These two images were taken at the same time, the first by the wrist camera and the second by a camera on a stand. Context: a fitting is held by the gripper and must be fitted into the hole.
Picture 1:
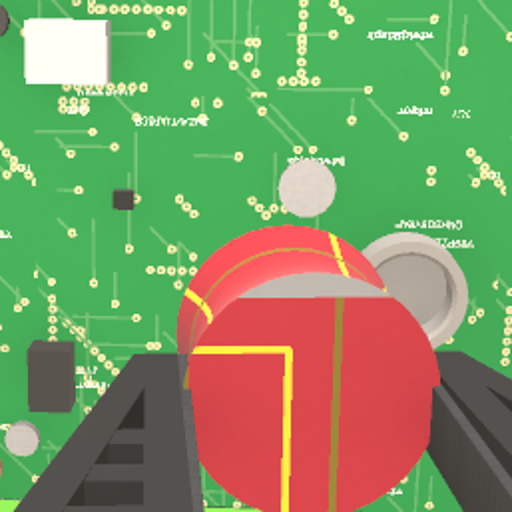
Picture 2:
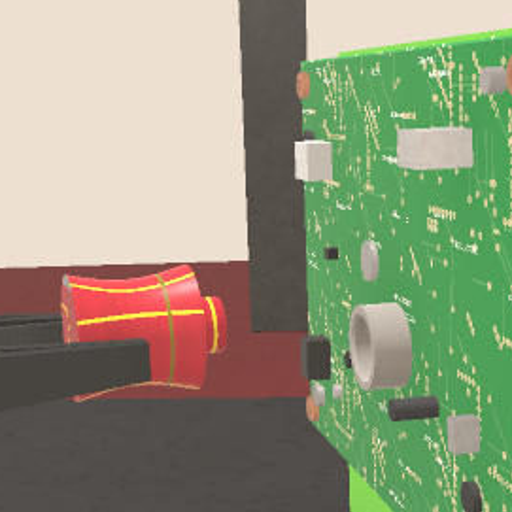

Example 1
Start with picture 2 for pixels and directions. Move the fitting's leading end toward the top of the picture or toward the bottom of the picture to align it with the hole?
Down

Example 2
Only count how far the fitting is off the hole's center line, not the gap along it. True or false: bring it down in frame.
True

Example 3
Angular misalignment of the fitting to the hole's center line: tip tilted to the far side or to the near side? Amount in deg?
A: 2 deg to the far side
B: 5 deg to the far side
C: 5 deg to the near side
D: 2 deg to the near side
B

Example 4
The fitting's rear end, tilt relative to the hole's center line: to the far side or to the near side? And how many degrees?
5 deg to the near side

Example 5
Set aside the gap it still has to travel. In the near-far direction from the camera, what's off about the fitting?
It's too far from the camera.

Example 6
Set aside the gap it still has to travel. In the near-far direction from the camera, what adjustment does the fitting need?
Move it nearer the camera.
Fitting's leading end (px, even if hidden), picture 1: (279, 319)
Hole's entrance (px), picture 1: (409, 299)
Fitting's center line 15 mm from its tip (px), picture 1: (293, 355)
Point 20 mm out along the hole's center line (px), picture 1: (428, 338)
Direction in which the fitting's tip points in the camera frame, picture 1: [-0.01, -0.29, 0.96]
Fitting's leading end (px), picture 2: (219, 324)
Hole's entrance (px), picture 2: (361, 347)
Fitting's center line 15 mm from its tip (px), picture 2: (145, 331)
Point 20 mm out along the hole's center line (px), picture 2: (255, 356)
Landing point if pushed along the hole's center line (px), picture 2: (334, 315)
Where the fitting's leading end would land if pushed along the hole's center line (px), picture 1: (276, 276)

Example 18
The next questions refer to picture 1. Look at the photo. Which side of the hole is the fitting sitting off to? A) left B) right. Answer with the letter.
A

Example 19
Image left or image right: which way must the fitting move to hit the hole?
Image right
